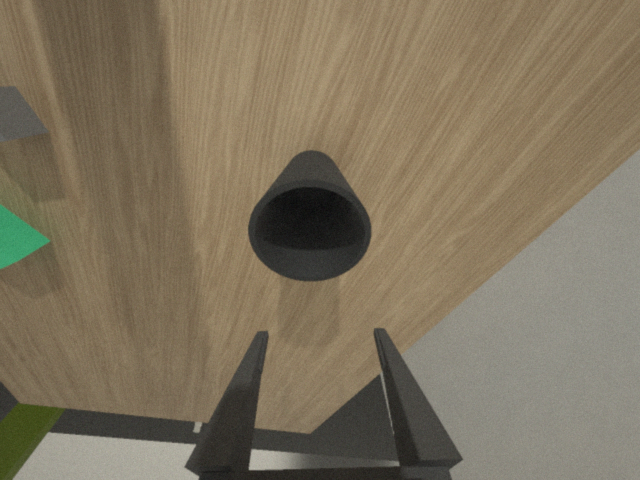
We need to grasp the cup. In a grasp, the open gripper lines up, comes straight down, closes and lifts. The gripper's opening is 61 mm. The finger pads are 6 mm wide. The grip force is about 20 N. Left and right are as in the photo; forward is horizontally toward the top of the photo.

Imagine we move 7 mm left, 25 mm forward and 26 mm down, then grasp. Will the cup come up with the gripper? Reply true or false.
false

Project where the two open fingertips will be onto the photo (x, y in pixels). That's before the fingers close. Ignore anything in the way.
(258, 271) and (358, 268)

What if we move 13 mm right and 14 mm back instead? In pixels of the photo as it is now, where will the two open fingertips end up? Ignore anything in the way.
(292, 345) and (391, 343)

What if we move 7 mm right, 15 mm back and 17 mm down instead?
(285, 322) and (375, 320)
